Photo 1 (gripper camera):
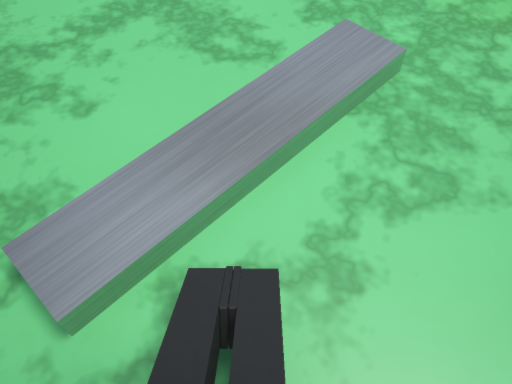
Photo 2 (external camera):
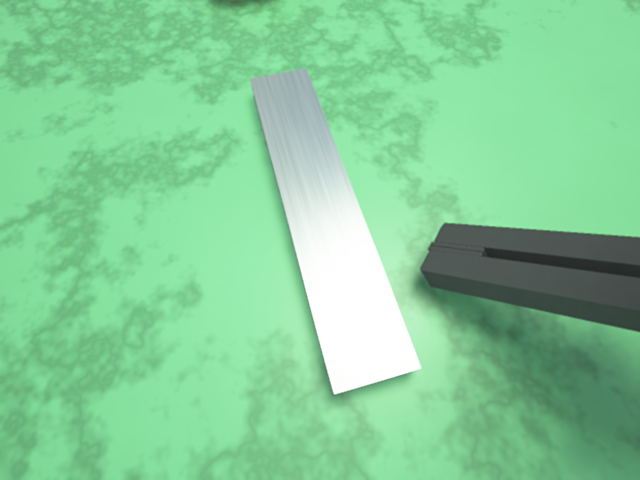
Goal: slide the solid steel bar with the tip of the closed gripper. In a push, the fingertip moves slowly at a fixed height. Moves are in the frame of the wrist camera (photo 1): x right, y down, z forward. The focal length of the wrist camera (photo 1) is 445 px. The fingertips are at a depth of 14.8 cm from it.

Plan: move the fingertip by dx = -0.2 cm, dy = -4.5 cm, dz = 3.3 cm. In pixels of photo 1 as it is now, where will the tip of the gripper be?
(232, 156)

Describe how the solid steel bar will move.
It slides, and turns clockwise by about 15° (seen from above).
